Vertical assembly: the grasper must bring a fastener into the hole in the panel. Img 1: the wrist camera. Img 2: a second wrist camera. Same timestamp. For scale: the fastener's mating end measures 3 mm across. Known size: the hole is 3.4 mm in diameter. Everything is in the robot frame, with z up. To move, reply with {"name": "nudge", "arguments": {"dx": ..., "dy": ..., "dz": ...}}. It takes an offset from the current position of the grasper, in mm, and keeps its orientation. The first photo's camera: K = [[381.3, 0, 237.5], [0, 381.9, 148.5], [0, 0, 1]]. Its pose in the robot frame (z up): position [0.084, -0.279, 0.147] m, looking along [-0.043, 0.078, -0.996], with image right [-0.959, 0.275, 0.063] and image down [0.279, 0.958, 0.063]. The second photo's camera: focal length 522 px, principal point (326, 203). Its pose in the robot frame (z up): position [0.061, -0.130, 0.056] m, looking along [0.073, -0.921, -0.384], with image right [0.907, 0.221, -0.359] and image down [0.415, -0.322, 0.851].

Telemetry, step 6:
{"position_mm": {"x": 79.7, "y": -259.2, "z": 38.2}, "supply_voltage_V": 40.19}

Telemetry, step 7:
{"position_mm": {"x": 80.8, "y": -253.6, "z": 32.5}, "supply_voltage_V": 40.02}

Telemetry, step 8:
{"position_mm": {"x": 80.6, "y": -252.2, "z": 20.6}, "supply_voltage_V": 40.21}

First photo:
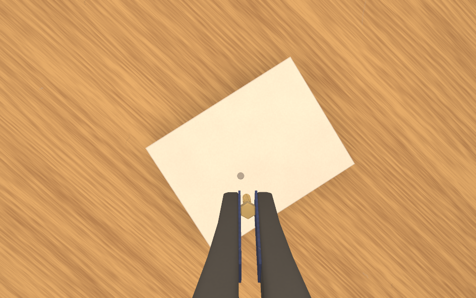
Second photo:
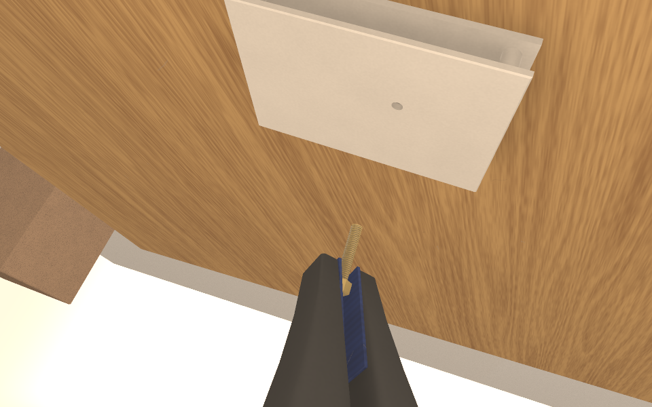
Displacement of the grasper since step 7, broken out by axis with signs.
{"x": -0.2, "y": 1.4, "z": -11.9}
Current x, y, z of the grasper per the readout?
{"x": 80.6, "y": -252.2, "z": 20.6}
